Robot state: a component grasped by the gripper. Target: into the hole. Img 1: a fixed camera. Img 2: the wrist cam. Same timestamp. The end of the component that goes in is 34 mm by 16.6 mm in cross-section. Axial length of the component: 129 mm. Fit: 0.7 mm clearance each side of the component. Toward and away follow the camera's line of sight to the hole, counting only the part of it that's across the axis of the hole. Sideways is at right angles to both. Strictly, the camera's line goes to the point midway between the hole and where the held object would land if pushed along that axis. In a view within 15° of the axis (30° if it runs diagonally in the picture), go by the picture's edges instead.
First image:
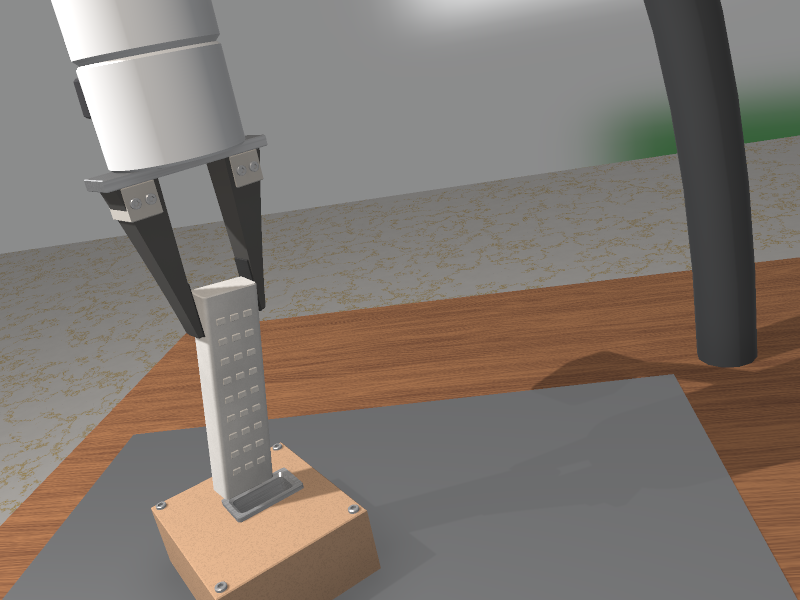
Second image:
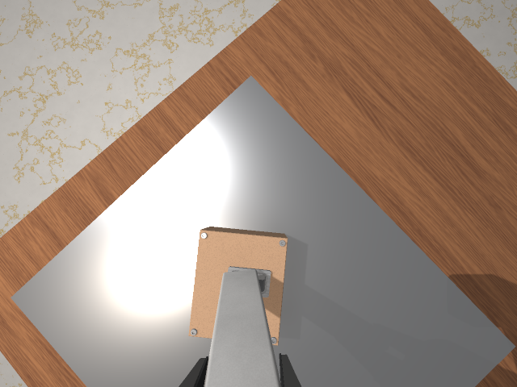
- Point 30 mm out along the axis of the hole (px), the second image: (245, 293)
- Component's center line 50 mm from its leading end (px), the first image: (236, 412)
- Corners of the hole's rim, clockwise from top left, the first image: (230, 499), (280, 473), (293, 484), (242, 512)
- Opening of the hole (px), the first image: (262, 491)
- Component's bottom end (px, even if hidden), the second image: (240, 278)
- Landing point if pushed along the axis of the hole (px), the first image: (247, 494)
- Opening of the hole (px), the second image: (248, 282)
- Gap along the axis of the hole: 8 mm
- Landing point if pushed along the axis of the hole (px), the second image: (241, 276)
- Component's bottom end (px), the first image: (243, 483)
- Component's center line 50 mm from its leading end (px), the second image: (241, 307)
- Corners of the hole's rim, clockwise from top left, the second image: (232, 271), (266, 275), (264, 292), (230, 289)
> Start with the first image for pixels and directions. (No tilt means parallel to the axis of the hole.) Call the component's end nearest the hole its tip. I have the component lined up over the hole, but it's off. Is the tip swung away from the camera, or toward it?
Away from the camera.
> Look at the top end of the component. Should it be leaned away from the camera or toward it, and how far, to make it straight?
Away from the camera, 3 degrees
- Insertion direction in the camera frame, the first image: [0.18, 0.92, 0.35]
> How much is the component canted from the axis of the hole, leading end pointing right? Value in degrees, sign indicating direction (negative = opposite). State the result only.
-9
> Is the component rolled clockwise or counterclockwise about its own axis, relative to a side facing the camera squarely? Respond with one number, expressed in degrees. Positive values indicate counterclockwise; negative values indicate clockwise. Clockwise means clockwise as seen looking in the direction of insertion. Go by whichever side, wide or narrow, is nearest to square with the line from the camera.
29
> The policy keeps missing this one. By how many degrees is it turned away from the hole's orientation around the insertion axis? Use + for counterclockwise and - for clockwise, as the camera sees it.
8°
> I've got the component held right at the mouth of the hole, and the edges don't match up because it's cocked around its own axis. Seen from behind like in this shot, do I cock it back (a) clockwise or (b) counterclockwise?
a
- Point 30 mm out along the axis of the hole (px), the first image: (249, 451)
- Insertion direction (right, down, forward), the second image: [0.01, 0.04, 1.00]
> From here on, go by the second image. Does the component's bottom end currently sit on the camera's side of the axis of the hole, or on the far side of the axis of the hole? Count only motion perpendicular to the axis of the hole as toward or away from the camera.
Camera's side
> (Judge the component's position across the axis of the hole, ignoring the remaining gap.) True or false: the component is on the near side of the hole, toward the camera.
True
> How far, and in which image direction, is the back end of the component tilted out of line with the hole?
9° to the right
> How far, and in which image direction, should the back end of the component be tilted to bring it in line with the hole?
9° to the left
